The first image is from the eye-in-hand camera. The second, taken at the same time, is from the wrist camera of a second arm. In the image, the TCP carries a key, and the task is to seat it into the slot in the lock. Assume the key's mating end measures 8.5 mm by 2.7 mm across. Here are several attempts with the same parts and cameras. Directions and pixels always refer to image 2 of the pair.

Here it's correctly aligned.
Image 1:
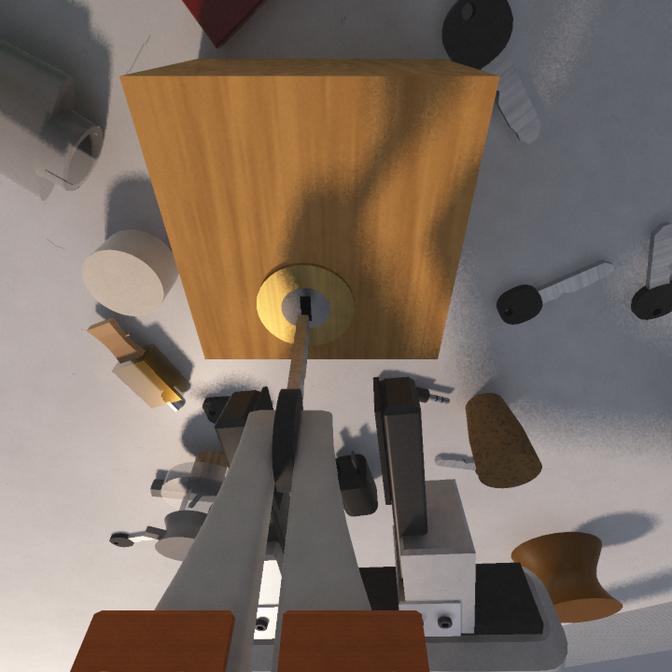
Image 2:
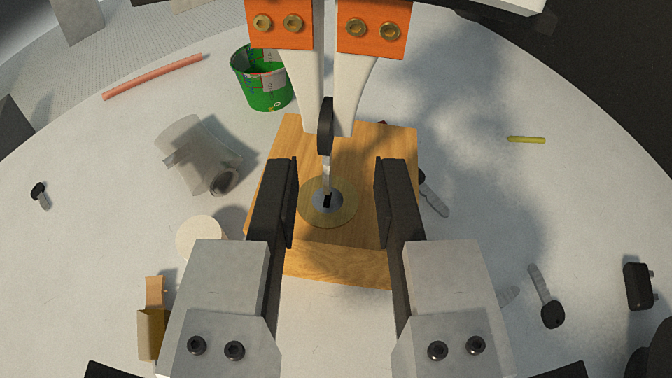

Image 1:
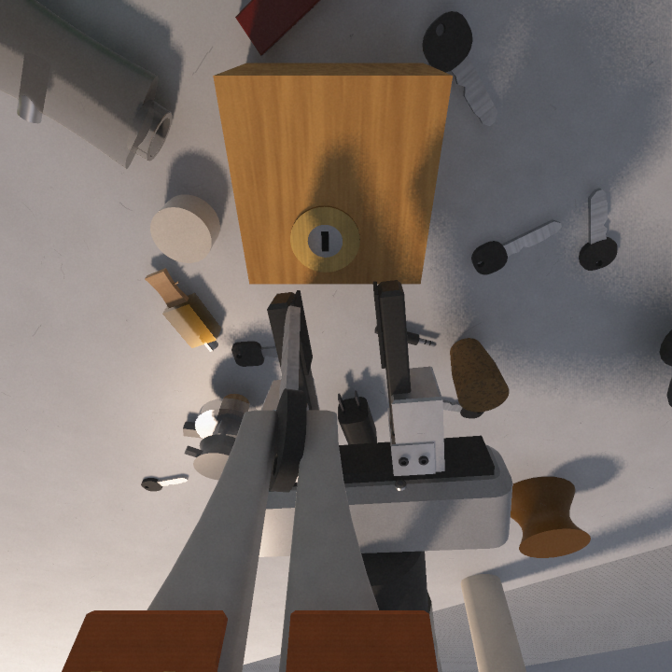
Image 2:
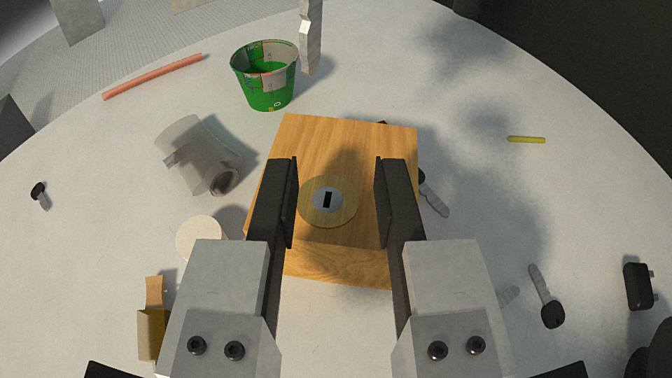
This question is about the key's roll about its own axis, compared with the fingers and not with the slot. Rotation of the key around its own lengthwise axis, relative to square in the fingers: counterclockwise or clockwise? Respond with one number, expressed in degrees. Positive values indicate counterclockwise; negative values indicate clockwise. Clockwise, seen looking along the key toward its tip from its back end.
-18
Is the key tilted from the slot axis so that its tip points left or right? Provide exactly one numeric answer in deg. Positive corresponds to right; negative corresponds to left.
-2
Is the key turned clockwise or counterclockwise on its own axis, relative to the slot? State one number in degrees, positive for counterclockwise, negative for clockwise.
-18
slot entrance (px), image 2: (327, 199)

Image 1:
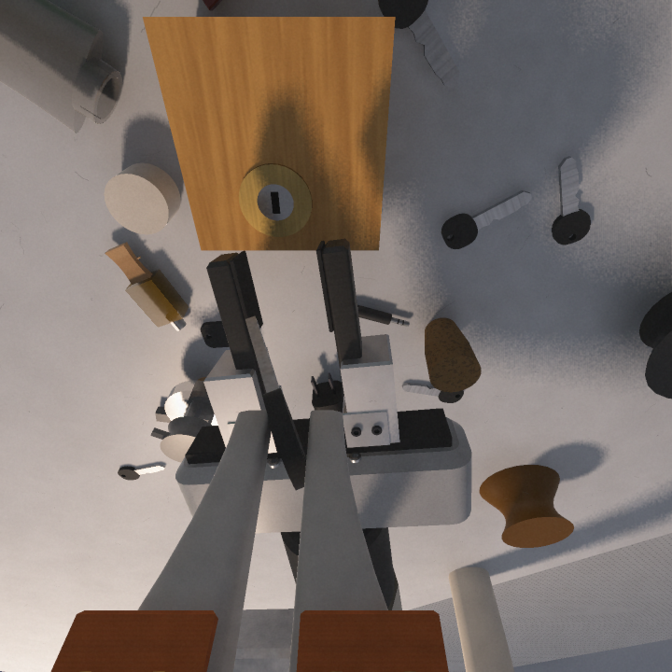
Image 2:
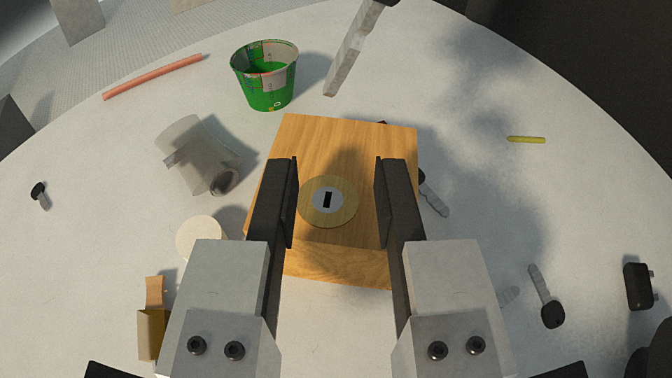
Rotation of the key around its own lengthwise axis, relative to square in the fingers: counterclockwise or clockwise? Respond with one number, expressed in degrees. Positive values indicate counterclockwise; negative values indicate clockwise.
8
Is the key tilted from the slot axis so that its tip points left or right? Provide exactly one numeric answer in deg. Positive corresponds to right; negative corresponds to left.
-20
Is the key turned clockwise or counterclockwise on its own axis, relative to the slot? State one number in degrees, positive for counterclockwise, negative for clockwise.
8
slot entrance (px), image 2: (327, 199)

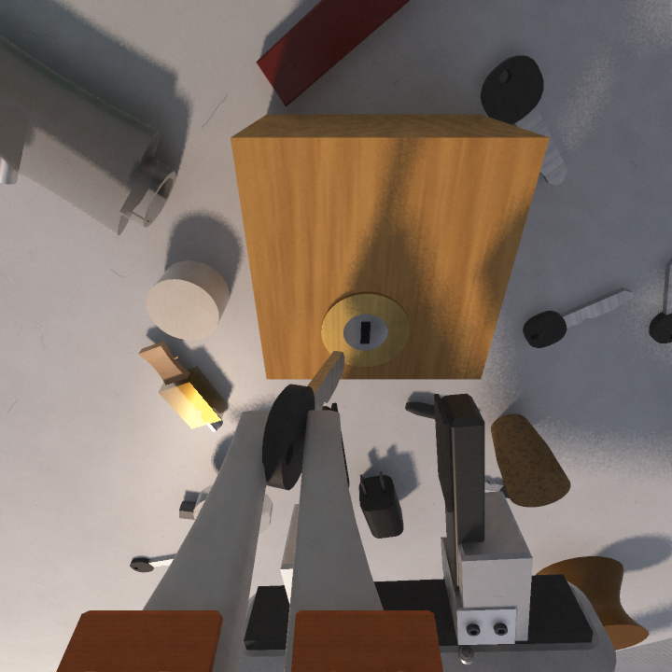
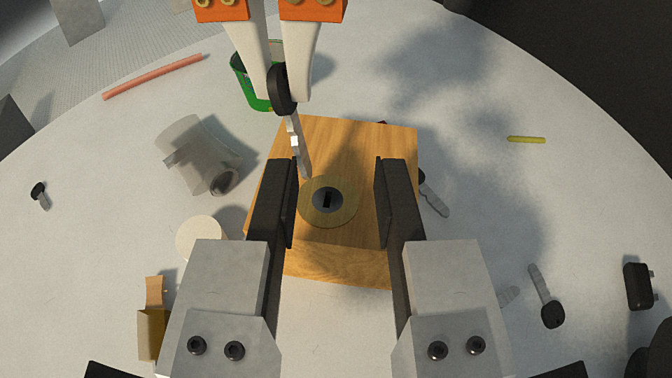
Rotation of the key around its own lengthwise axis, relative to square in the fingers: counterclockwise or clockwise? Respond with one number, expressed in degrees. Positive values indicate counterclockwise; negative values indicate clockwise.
-2
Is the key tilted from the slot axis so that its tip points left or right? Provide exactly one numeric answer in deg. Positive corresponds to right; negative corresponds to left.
10
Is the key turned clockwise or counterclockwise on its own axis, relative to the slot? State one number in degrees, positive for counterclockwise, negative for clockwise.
0
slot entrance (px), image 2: (327, 199)

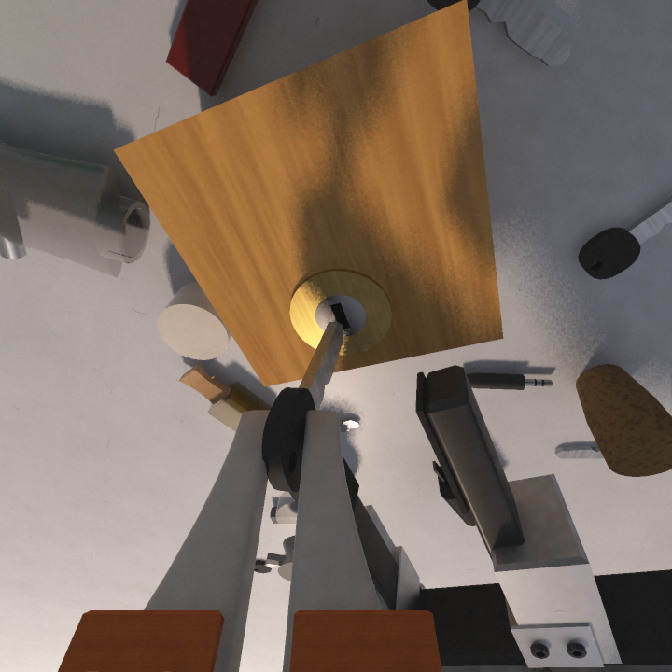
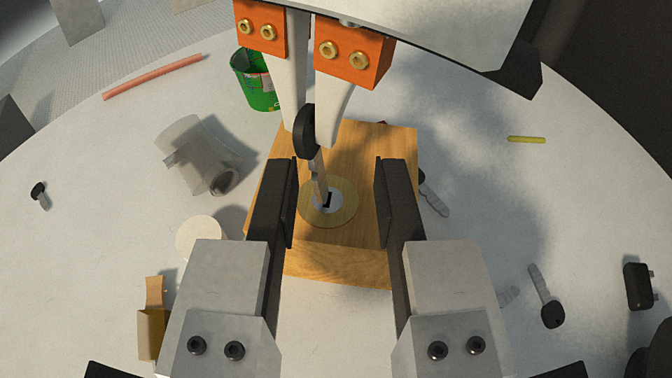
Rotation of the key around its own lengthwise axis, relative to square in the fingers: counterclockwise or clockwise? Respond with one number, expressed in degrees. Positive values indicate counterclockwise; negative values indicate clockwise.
9
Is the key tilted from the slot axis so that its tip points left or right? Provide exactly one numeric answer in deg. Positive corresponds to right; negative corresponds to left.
7
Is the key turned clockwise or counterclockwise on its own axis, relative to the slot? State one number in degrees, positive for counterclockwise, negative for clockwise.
-10
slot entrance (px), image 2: (327, 199)

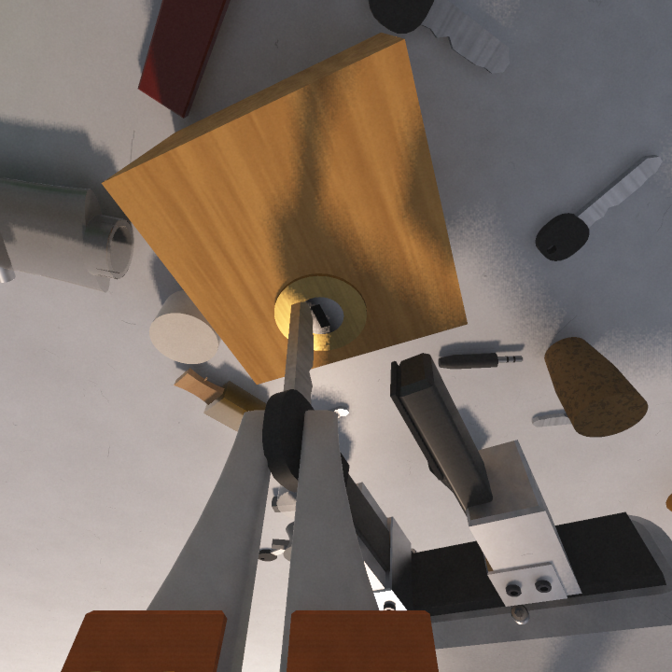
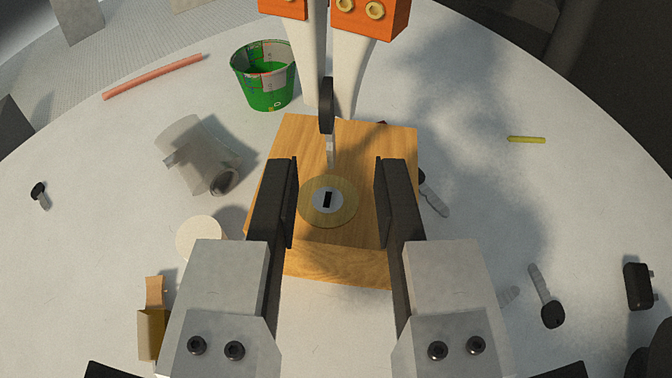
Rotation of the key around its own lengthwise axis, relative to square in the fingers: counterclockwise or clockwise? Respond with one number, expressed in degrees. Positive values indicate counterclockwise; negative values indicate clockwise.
23
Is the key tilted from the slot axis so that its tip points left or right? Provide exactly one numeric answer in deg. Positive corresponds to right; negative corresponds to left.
3
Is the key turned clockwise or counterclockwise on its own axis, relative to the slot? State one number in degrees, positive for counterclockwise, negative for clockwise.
2
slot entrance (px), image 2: (327, 199)
